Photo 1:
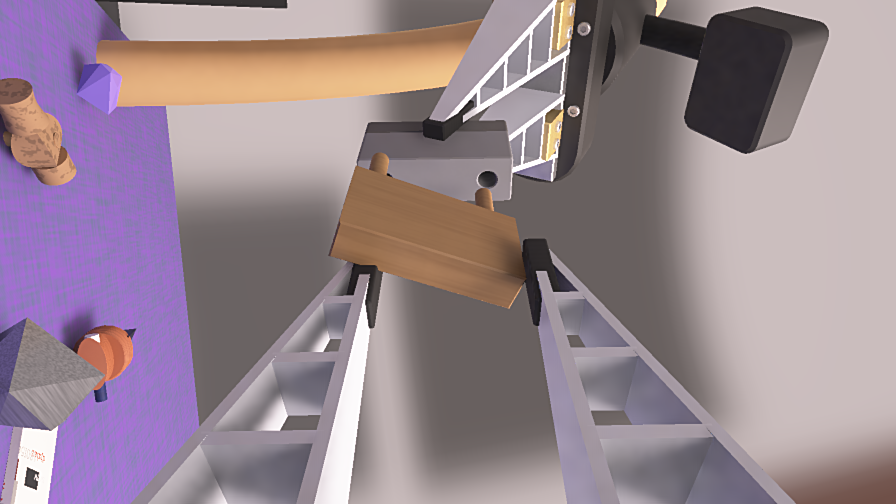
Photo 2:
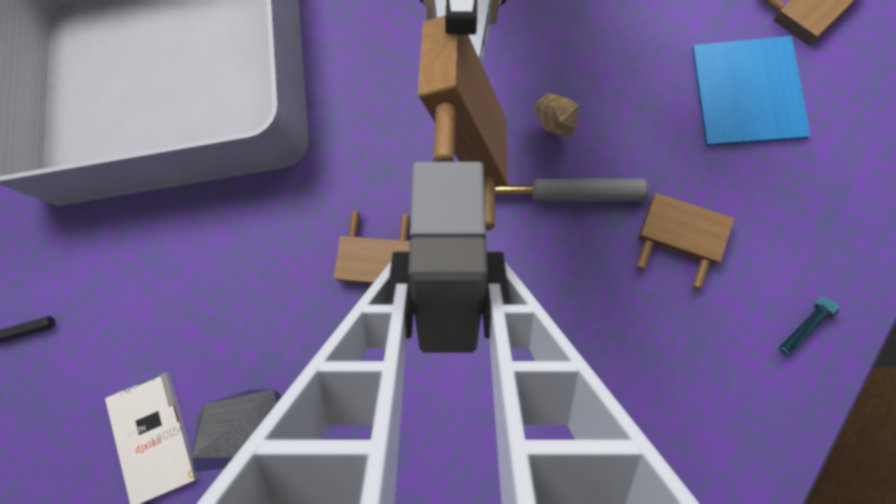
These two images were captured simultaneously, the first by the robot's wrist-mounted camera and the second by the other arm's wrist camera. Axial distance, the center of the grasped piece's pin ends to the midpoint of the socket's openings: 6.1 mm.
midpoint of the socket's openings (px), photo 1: (435, 180)
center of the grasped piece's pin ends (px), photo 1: (432, 177)
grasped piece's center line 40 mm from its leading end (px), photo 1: (429, 265)
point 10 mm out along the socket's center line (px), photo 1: (434, 199)
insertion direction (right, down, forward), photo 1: [0.01, -0.61, 0.80]
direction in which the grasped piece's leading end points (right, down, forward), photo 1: [0.00, -0.58, 0.81]
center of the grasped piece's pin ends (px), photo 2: (466, 198)
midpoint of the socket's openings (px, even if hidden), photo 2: (448, 218)
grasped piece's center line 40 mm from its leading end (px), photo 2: (469, 77)
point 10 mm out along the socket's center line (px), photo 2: (448, 184)
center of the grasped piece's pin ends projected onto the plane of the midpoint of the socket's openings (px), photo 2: (467, 219)
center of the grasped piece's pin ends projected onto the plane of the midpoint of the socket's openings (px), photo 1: (433, 166)
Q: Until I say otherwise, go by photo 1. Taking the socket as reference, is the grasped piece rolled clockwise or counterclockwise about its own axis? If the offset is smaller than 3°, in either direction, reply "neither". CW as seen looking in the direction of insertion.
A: clockwise
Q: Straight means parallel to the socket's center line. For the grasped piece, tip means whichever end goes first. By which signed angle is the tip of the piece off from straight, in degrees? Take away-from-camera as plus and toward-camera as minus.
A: +2°
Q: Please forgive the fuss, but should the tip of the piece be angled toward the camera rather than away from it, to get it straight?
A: Yes
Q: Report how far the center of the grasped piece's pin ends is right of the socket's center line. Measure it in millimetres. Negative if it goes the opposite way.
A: -1
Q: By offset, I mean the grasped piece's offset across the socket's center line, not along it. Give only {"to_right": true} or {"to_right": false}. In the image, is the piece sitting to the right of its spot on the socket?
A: {"to_right": false}
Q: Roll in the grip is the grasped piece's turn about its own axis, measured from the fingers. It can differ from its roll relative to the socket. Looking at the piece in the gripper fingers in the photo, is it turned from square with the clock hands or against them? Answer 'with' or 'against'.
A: with
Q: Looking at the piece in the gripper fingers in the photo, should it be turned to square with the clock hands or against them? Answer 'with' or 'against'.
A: against
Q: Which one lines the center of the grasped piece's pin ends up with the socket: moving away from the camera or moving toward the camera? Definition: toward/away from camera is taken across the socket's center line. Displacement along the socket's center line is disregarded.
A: away
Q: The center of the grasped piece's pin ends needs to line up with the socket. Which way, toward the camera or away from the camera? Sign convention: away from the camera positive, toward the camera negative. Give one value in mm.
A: 5
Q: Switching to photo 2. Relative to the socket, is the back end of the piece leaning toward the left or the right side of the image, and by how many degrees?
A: Toward the right side, 2 degrees
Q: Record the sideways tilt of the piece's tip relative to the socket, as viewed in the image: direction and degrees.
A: Left, 2°
